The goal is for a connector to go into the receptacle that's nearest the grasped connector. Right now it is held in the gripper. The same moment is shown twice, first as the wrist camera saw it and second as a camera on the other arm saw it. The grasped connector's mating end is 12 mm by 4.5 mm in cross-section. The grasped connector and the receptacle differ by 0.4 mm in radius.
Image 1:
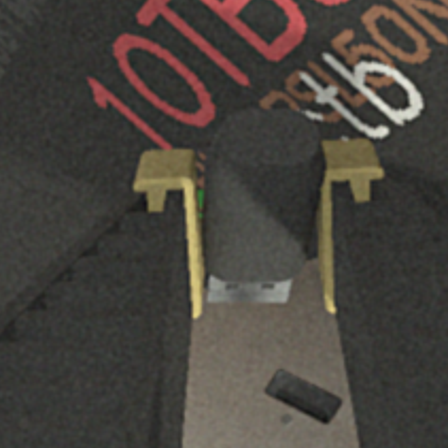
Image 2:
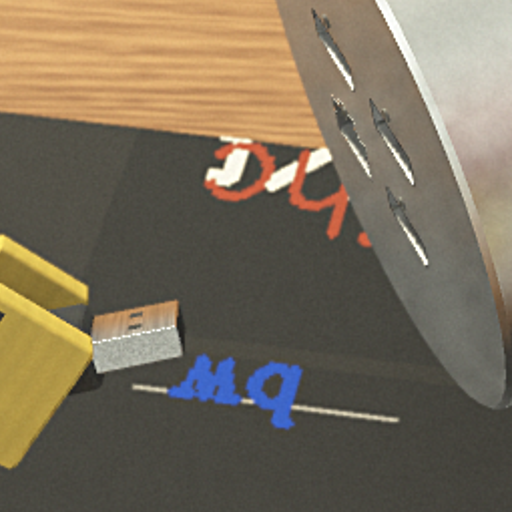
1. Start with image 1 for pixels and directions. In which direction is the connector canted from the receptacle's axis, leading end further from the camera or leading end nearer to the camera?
further
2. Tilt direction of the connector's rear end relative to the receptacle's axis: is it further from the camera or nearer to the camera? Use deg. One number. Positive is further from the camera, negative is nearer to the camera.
-10
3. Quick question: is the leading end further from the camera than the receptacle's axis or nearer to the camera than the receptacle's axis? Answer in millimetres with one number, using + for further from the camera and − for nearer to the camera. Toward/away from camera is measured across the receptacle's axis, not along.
-0.3
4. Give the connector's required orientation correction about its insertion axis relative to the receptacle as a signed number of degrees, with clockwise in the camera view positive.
35°
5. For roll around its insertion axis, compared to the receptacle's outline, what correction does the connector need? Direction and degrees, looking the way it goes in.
Clockwise 35°
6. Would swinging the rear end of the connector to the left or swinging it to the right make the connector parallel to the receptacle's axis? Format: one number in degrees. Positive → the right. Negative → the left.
-10
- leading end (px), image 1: (246, 289)
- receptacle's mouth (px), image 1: (303, 396)
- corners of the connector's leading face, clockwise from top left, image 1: (207, 276), (285, 275), (287, 302), (207, 302)
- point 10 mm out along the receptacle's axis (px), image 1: (297, 367)
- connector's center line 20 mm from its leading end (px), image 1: (256, 226)
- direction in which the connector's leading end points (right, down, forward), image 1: [0.05, 0.48, 0.88]
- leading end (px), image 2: (181, 327)
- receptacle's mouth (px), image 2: (407, 226)
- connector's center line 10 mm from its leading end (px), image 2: (108, 342)
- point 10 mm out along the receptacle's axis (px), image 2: (345, 253)
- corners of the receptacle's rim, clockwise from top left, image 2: (386, 186), (424, 245), (427, 267), (391, 208)
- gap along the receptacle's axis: 36.2 mm
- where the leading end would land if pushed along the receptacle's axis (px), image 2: (415, 228)
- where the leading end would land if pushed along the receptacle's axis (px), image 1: (273, 403)
